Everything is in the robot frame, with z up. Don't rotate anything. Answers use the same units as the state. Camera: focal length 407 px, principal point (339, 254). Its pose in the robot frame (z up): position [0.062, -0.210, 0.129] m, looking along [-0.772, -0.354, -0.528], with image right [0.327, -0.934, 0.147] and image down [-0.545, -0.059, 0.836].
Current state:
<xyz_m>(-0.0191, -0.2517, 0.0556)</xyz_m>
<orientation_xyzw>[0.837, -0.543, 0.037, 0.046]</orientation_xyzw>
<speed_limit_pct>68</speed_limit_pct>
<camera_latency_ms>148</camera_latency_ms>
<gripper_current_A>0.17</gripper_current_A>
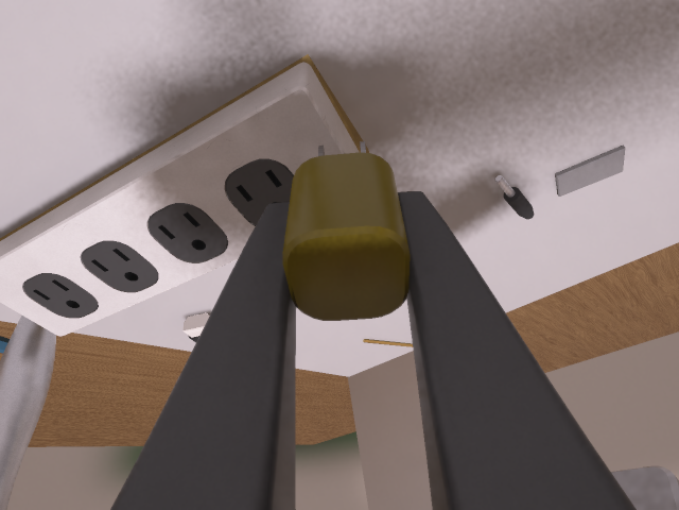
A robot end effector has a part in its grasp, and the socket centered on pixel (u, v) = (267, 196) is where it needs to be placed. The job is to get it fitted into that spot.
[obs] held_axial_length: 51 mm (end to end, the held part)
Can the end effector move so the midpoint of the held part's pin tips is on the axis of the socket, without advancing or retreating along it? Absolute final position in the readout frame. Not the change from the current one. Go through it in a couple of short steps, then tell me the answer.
Now at (-0.0191, -0.2517, 0.0556)
Move by (-0.0244, 0.0209, 0.0005)
x: -0.0191 - 0.0244 = -0.0435
y: -0.2517 + 0.0209 = -0.2308
z: 0.0556 + 0.0005 = 0.0561
Answer: (-0.0435, -0.2308, 0.0561)
